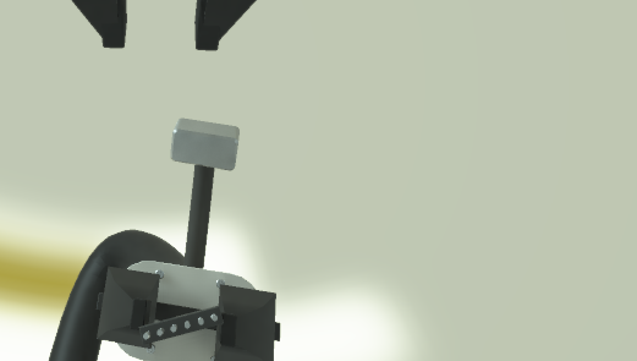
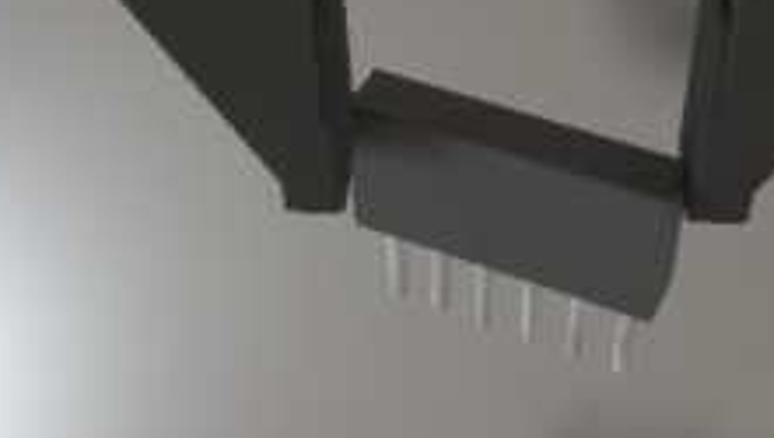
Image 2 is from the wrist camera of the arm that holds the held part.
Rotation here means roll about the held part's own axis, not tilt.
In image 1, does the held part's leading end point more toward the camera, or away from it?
toward
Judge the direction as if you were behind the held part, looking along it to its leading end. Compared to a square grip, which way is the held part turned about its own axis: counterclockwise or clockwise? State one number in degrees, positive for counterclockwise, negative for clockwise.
-22
